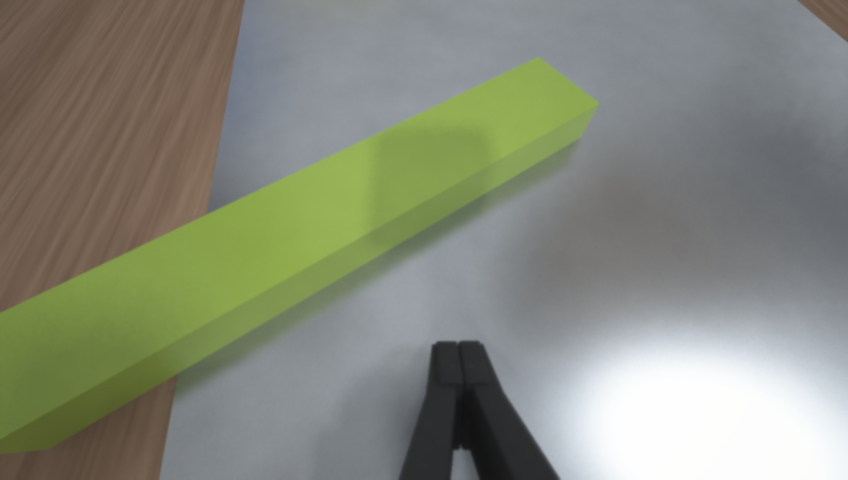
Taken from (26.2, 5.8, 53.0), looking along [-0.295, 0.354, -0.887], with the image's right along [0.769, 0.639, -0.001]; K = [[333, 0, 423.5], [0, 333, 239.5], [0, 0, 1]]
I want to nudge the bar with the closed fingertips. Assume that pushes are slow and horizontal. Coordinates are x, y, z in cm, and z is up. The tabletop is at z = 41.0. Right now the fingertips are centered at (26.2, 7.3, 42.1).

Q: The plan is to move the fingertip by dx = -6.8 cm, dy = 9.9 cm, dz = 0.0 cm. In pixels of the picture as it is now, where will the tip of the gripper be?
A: (468, 100)

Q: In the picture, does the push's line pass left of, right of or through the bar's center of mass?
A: Right of it

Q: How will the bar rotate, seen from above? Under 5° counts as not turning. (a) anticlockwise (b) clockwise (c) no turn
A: a
